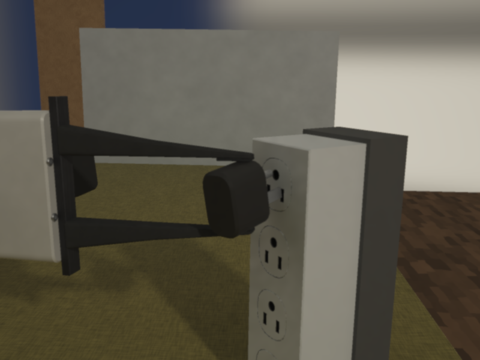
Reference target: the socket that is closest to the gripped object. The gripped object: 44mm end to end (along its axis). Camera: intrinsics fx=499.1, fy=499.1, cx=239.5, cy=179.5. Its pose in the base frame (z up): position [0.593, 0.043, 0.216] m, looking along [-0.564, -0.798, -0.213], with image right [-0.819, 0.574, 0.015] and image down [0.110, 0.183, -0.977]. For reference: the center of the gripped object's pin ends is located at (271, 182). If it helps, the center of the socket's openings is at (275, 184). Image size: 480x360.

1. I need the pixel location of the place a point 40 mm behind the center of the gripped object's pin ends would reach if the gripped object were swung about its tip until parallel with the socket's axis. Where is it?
(212, 190)
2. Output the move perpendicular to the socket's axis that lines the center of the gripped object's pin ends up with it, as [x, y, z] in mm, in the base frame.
[0.0, 0.6, -1.7]
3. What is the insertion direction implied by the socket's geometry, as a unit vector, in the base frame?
[-1.00, 0.00, 0.00]
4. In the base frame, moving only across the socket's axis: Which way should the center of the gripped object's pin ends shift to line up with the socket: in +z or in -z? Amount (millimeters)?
-z, 2 mm
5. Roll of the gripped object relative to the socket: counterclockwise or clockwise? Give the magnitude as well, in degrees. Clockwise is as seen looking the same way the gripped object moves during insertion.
counterclockwise, 3 deg
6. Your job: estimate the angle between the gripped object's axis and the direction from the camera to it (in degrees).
43 deg
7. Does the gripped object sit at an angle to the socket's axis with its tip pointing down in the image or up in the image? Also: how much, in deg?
up, 11 deg
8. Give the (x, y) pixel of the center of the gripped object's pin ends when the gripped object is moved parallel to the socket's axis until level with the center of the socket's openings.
(274, 181)
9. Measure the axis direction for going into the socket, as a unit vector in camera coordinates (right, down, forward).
[0.82, -0.11, 0.56]
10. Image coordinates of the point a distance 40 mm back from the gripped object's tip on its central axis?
(224, 203)
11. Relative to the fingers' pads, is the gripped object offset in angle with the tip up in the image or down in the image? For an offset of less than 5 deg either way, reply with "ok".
up
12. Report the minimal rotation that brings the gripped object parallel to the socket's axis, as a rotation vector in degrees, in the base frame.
[0, -8, -13]
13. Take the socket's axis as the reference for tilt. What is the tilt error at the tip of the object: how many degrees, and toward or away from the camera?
11° away from the camera
